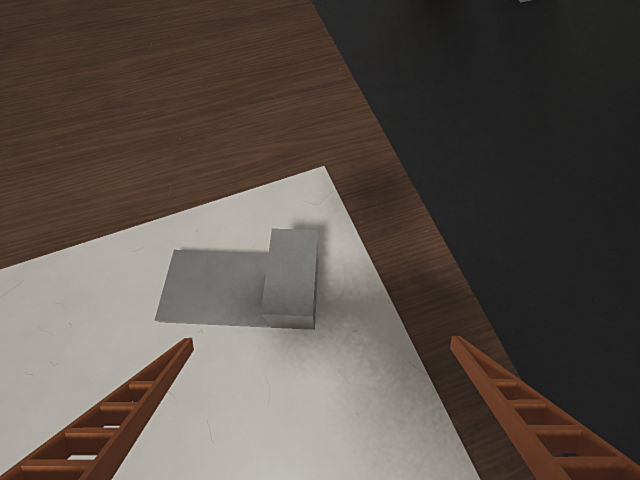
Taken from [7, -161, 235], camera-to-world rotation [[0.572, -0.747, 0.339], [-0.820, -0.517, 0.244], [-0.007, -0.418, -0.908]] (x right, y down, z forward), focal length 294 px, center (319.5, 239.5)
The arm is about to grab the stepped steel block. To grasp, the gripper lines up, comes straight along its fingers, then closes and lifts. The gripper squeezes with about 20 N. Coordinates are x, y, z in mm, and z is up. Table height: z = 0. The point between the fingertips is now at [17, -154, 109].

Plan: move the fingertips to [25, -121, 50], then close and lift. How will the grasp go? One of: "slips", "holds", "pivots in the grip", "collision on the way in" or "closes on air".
pivots in the grip

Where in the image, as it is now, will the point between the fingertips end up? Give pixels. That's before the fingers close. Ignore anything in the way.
[286, 309]

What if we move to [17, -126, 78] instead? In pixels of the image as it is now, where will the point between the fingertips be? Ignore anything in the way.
[278, 317]

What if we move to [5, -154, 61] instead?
[309, 371]

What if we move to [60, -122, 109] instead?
[319, 225]

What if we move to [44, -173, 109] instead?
[397, 314]
